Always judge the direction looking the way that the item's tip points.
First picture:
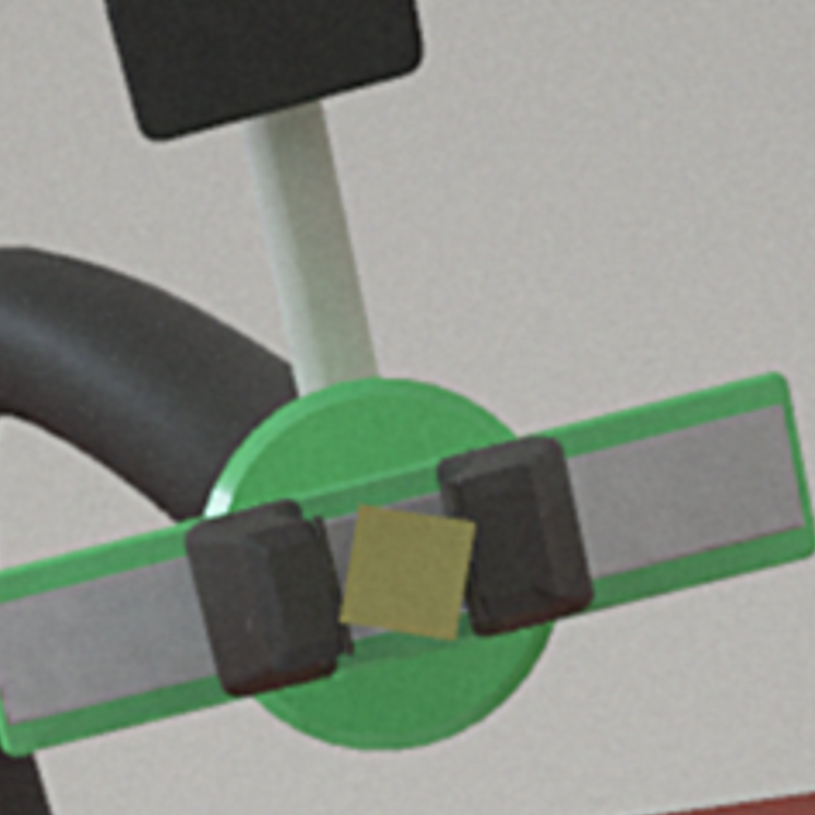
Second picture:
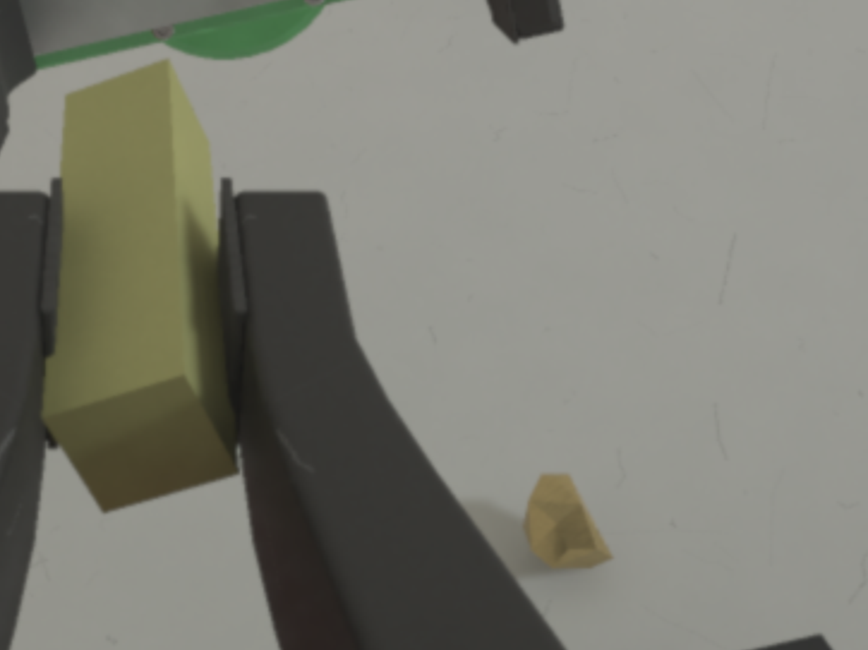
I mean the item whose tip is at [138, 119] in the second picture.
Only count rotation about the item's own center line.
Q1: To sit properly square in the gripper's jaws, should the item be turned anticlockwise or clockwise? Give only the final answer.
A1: Clockwise
